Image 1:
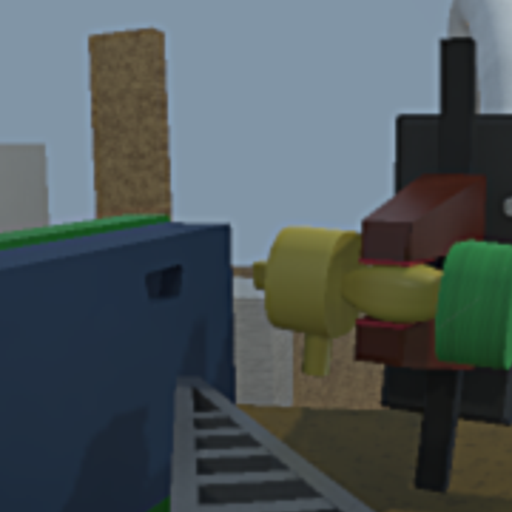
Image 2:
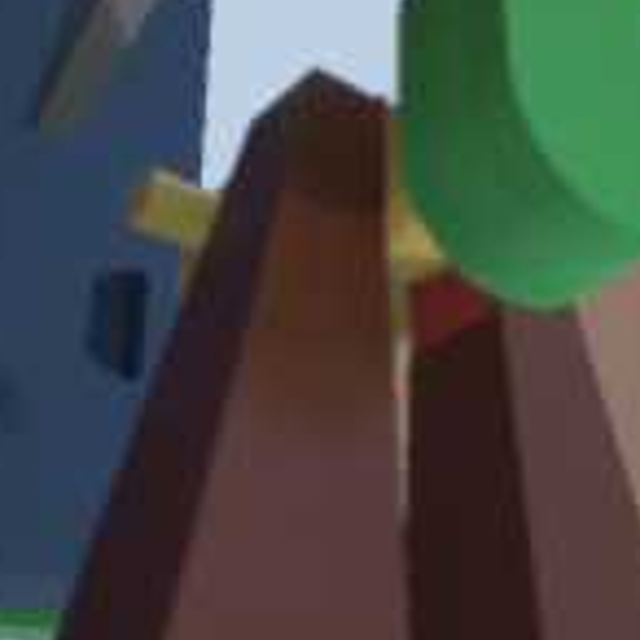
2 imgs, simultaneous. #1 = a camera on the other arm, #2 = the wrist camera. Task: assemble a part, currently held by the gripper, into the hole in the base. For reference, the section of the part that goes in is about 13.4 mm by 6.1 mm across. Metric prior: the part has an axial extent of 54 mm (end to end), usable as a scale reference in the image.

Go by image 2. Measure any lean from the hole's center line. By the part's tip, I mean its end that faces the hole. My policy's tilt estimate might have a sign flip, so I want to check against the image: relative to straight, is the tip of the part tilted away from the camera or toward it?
The tip is tilted away from the camera.
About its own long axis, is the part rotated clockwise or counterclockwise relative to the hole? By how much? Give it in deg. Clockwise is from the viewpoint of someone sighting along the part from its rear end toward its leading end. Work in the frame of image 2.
clockwise, 5 deg
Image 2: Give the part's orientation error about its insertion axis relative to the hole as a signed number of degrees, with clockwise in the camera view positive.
5°
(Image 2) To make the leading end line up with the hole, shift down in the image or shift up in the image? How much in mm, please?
up, 6 mm
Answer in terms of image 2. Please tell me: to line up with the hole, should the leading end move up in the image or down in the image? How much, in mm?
up, 6 mm
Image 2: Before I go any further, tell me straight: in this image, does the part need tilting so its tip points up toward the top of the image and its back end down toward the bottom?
Yes
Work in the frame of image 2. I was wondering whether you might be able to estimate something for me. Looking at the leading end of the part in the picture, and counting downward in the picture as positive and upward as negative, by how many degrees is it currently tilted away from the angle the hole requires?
+5°
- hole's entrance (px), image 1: (165, 285)
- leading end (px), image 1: (266, 273)
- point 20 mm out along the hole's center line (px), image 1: (245, 291)
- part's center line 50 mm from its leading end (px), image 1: (501, 303)
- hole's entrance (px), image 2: (117, 318)
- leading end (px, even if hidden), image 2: (241, 309)
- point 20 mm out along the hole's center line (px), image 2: (208, 264)
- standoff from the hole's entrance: 22 mm
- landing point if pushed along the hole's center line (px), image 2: (135, 365)
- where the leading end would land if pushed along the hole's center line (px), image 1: (177, 268)
